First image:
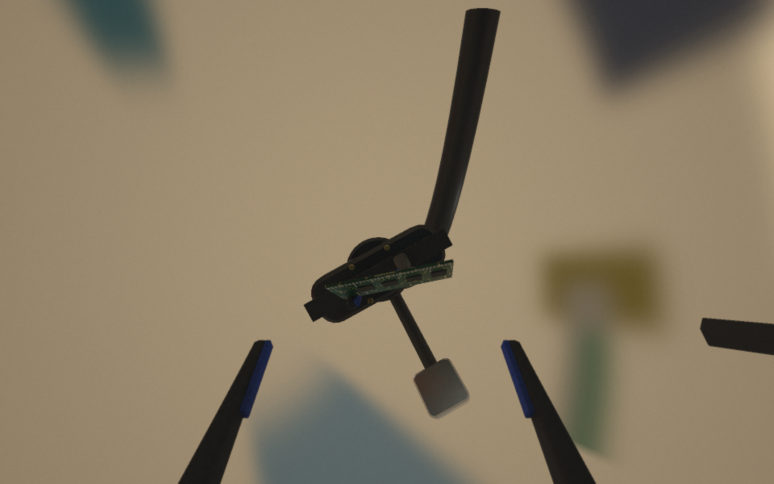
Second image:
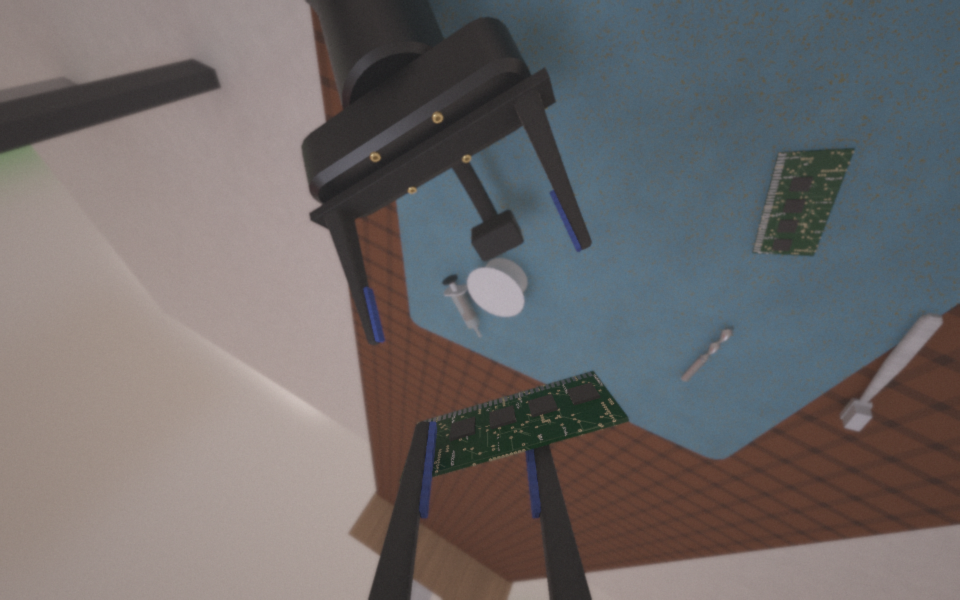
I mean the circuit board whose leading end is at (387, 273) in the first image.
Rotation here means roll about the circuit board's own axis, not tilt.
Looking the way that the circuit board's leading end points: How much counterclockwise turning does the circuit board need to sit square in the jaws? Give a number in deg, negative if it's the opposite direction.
-18

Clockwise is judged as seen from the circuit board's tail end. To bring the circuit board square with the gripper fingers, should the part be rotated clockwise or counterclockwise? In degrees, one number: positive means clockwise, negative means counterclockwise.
+18

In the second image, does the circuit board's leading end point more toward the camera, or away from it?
Away
